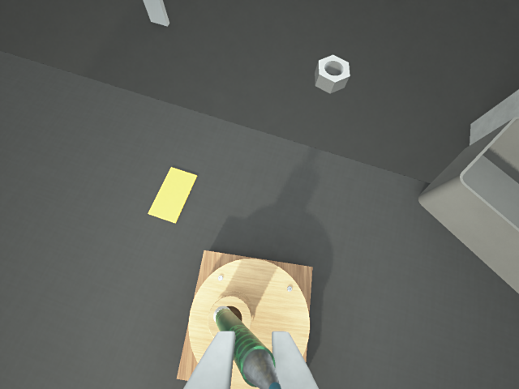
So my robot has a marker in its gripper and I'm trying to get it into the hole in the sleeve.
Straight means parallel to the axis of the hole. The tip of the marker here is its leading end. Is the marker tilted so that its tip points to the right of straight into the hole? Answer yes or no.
no

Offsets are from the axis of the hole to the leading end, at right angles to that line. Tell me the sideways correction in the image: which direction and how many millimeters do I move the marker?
Right, 4 mm

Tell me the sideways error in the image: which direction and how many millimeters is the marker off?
Left, 4 mm

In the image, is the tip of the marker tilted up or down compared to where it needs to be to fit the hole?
up

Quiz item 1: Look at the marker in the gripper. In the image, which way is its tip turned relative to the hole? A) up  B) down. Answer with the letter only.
A

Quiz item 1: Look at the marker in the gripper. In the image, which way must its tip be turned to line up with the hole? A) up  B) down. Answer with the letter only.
B

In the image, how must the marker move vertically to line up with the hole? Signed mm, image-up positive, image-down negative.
-4 mm

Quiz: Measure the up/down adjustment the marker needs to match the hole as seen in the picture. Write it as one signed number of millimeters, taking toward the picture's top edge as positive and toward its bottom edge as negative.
-4 mm

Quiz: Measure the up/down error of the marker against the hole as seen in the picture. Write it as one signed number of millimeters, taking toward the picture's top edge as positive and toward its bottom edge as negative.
+4 mm
